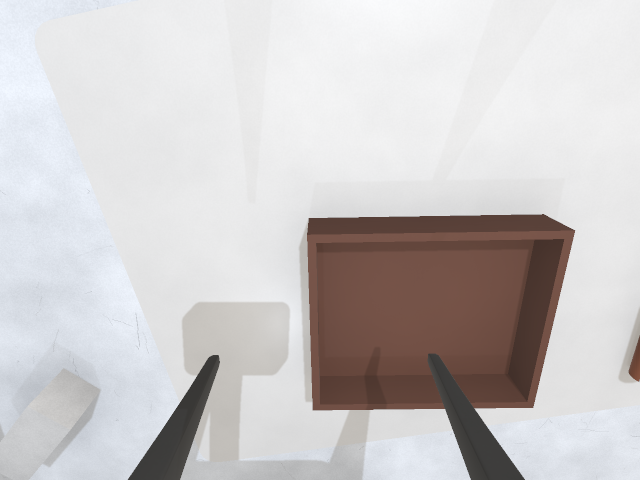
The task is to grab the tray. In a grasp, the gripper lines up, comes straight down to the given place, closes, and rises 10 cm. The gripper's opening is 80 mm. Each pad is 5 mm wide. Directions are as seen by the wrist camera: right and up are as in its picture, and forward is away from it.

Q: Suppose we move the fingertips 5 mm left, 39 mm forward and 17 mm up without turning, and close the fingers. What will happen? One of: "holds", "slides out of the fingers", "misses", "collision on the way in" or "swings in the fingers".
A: holds
